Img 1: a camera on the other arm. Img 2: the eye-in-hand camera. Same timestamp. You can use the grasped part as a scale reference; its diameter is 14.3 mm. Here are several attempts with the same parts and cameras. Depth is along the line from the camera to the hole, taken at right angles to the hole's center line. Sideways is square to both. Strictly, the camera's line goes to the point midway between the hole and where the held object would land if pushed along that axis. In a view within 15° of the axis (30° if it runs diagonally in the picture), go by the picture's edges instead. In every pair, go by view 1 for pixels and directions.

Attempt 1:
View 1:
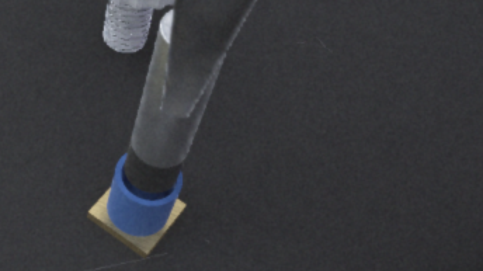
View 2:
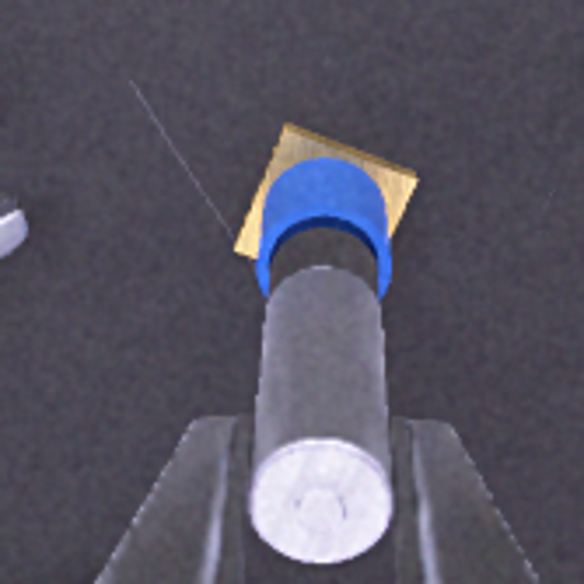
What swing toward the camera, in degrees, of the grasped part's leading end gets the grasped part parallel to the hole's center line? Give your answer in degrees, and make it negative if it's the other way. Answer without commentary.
0
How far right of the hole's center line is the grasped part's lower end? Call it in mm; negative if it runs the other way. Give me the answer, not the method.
0
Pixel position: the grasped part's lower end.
(151, 170)

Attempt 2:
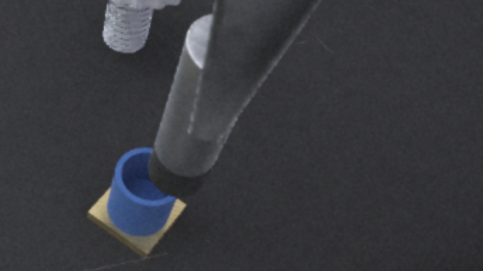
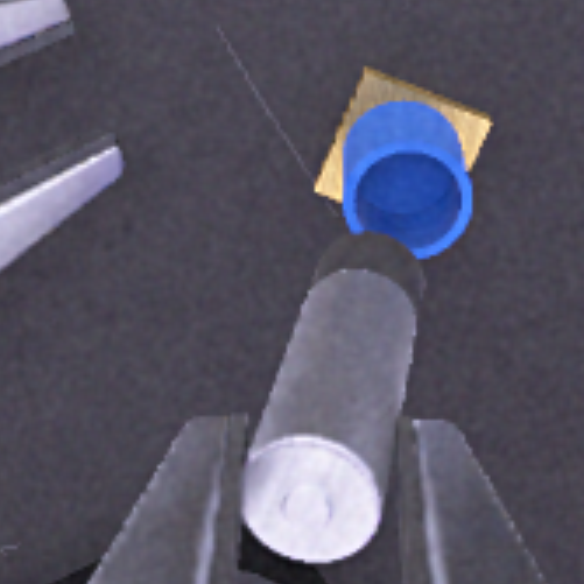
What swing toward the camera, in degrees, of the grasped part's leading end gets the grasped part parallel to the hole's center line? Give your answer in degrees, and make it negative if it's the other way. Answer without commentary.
8
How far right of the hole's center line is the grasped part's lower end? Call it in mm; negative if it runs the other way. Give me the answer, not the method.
6
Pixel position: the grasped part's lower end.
(177, 170)

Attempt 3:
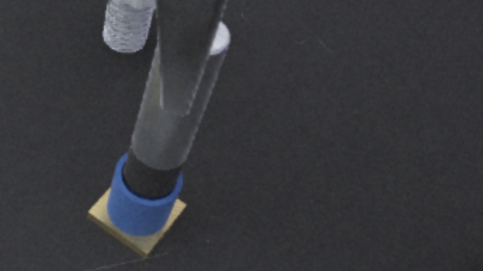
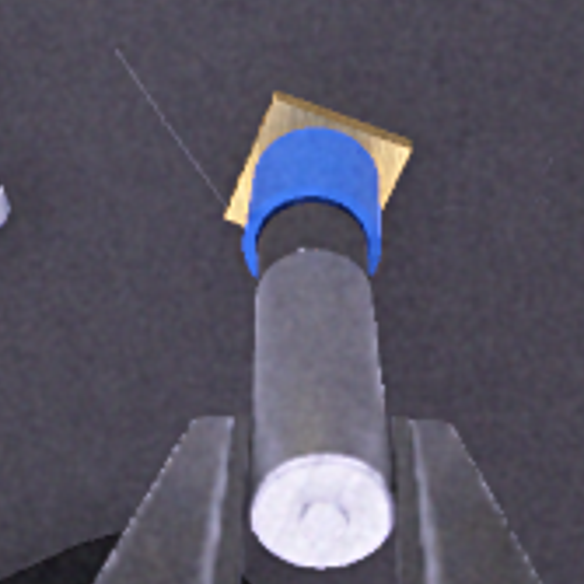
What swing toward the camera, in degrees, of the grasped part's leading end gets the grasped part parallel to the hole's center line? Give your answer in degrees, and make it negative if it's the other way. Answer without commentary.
-3
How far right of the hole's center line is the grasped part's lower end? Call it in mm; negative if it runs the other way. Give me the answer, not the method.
0
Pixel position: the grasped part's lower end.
(150, 175)

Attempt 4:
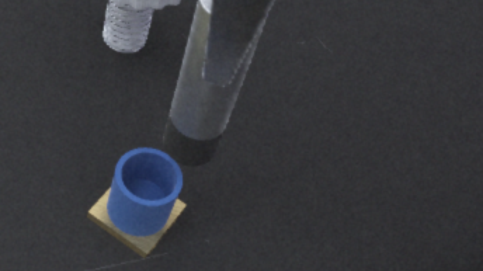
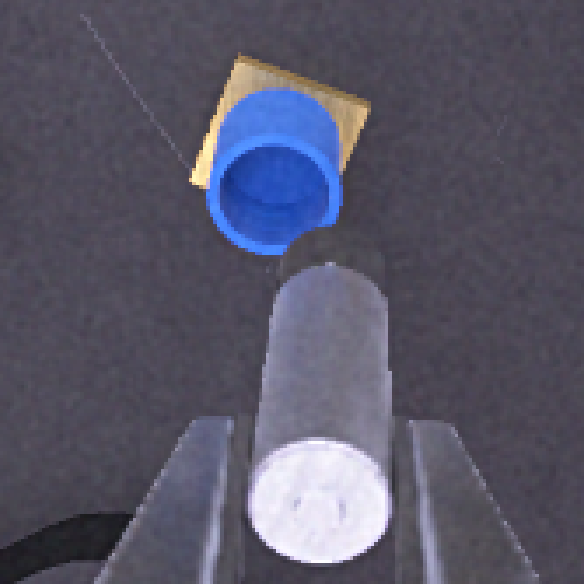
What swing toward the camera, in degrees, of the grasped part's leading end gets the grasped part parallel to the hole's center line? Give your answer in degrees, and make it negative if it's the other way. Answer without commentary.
2
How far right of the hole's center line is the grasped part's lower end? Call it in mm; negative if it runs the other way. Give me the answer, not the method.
7
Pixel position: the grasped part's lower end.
(189, 144)

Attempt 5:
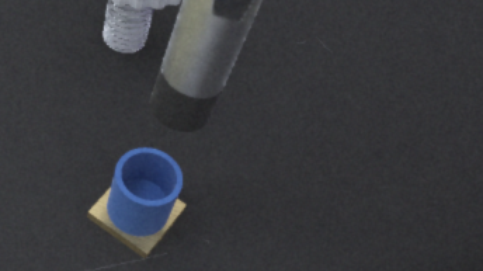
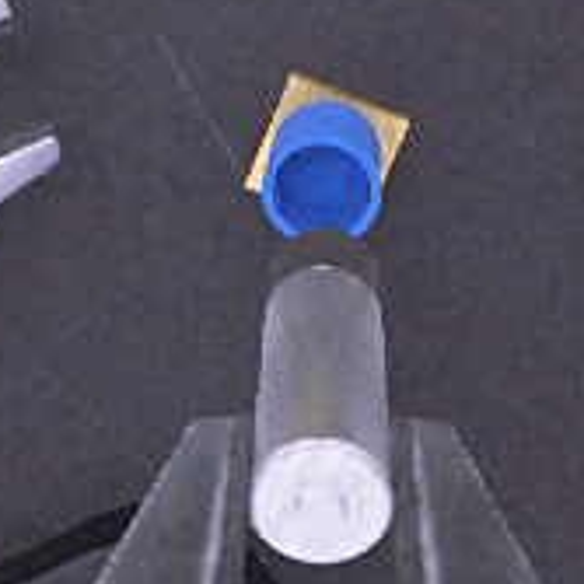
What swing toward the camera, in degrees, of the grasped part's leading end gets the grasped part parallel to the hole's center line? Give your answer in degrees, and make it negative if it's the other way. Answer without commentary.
-2
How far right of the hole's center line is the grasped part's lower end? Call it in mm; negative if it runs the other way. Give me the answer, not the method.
2
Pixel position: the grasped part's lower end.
(179, 108)
